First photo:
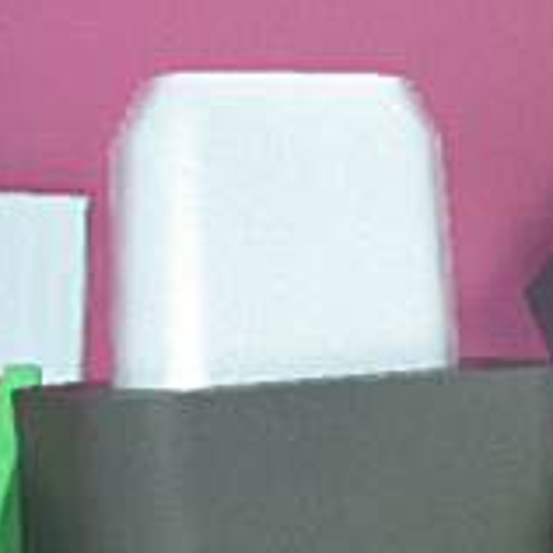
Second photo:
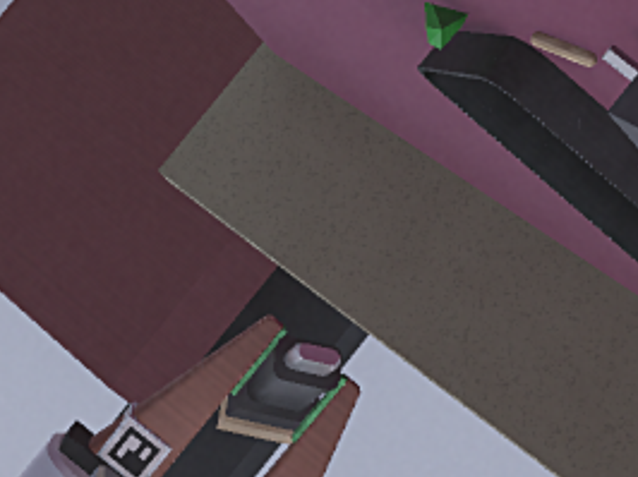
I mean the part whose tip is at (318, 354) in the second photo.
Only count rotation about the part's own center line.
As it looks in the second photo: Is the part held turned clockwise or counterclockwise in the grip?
counterclockwise
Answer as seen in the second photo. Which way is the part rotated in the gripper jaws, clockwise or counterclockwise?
counterclockwise
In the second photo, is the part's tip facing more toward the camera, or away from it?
toward
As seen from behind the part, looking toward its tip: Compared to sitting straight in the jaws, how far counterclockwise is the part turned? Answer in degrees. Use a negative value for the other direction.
-26
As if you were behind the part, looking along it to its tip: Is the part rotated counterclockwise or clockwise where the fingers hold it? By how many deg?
clockwise, 26°
